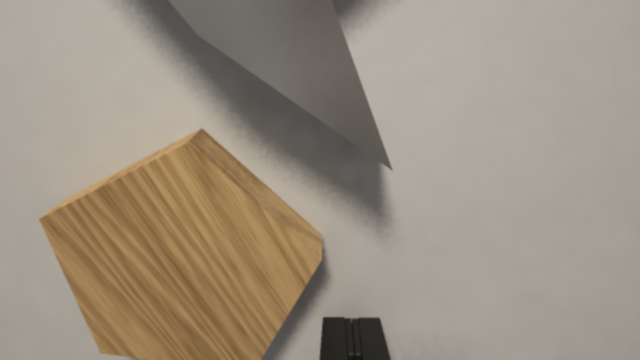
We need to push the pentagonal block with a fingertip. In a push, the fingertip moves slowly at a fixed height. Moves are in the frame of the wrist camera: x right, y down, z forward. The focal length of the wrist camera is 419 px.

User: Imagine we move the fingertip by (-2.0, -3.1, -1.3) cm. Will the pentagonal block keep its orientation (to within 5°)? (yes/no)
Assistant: no

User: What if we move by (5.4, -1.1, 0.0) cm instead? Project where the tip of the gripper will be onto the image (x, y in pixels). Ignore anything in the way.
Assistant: (524, 295)
